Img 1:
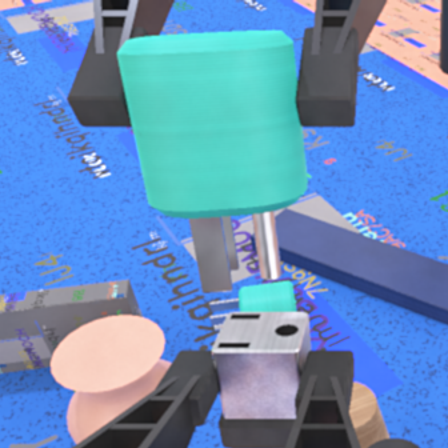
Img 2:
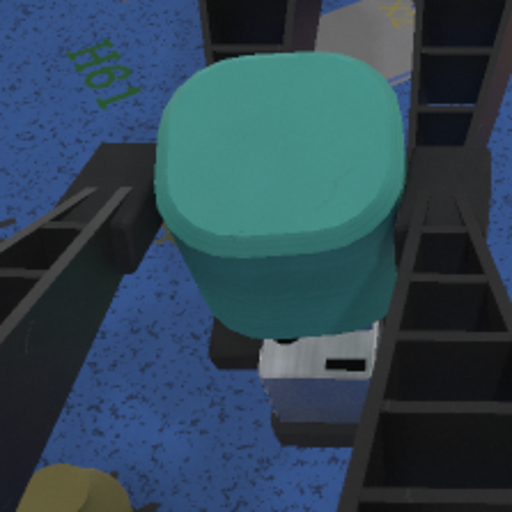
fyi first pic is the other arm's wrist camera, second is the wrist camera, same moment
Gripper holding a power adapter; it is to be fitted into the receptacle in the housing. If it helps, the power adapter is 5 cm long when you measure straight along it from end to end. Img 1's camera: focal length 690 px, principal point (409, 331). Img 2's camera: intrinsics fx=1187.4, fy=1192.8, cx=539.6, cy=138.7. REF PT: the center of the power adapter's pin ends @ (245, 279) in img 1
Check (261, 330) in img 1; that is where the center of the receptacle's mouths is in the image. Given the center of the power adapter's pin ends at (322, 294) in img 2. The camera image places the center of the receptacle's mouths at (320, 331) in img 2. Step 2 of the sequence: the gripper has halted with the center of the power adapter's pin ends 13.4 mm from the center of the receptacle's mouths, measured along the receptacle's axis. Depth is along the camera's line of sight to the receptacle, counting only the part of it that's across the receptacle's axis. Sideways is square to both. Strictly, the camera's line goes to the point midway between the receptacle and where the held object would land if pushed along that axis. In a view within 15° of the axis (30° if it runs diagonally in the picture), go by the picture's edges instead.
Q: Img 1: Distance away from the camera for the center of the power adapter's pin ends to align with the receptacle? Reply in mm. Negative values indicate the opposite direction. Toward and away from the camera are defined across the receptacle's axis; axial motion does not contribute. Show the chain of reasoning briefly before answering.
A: Img 1: tip at (245, 279), receptacle at (261, 330)
Img 2: tip at (322, 294), receptacle at (320, 331)
Let g be the gap along the axis, d the offset away from img 1's camera, and s the offset to the right in img 1
s ≈ -2.1 mm
In img 1 it looks 11.9 mm out along the axis: 0.86 g + 0.51 d = 11.9
In img 2 it looks 5.6 mm out along the axis: 0.48 g - 0.87 d + 0.11 s = 5.6
Solving: g = 13.4 mm, d = 0.7 mm
Answer: -0.7
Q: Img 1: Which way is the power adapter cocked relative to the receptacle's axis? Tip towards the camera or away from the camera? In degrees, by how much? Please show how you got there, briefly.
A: If it were straight, the power adapter would be seen about 63° from end-on
It's seen about 70° from end-on
Its rear end leans 70 - 63 = 7° away from the camera, so its tip points towards the camera
Answer: 7 deg towards
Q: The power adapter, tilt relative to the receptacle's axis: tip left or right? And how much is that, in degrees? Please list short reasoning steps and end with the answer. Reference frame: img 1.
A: Tip at (245, 279)
50 mm back along its center line: (207, 37)
If it were straight, that would be at (211, 40)
The difference has a component of 3.7 px left
At about 5.43 px/mm, that's 3.7 / 5.43 = 0.7 mm
Its rear end leans asin(0.7 / 50) = 1° that way, so its tip points right
Answer: 1 deg right
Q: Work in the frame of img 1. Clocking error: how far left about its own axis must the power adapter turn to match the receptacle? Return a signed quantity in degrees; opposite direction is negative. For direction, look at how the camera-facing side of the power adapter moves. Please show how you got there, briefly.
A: Across its tip, its midline runs from (208, 282) to (281, 276)
Matched to the receptacle, that would run from (208, 280) to (281, 277)
So it's rolled about 7° right
Answer: 7
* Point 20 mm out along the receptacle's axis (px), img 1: (251, 252)
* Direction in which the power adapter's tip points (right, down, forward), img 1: [0.04, 0.90, 0.44]
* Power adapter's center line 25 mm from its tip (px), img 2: (303, 228)
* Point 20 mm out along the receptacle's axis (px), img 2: (302, 274)
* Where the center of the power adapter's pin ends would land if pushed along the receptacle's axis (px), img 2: (333, 331)
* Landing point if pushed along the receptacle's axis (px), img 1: (252, 330)
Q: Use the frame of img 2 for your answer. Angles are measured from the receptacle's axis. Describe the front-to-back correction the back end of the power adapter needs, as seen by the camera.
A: Leaning away from the camera
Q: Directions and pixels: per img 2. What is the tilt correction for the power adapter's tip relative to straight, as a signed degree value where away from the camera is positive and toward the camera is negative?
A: -6°
